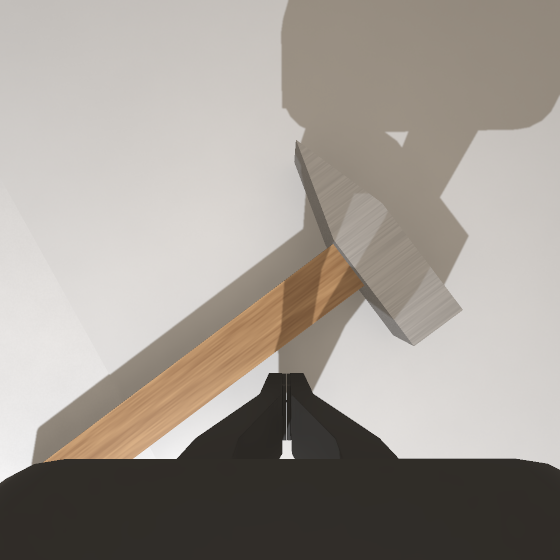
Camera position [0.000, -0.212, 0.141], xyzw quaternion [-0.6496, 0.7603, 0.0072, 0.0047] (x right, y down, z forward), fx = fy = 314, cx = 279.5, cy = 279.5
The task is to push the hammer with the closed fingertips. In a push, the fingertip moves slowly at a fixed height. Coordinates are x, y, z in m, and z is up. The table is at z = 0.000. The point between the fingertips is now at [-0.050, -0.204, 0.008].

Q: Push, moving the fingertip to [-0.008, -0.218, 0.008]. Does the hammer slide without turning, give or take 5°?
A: No

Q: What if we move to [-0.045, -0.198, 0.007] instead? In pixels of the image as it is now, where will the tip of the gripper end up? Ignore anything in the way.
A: [269, 387]

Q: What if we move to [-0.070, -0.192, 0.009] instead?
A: [265, 450]
